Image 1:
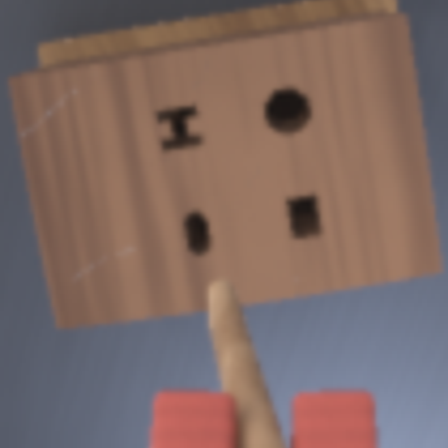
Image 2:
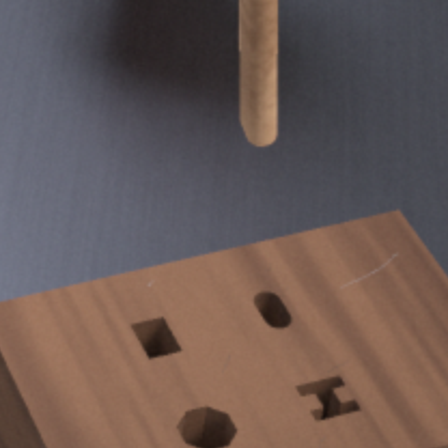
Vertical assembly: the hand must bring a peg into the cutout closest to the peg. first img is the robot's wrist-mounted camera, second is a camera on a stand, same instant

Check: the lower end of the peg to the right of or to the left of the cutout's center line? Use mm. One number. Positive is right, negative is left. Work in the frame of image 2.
-6.3

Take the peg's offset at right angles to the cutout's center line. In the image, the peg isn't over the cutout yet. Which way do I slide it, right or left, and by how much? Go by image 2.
Right, 6.3 mm

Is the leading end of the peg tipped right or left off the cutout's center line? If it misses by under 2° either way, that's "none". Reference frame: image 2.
right

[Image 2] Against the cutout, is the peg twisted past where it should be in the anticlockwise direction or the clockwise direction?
clockwise
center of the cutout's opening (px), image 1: (197, 233)
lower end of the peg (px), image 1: (221, 305)
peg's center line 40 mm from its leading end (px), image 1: (249, 410)
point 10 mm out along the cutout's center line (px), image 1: (193, 247)
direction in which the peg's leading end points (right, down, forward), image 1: [-0.12, -0.04, 0.99]
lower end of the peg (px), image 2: (258, 129)
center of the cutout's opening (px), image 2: (272, 309)
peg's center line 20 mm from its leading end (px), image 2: (258, 20)
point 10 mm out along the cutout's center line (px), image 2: (280, 264)
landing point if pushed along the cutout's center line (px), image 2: (232, 303)
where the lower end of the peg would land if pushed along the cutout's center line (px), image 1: (230, 245)
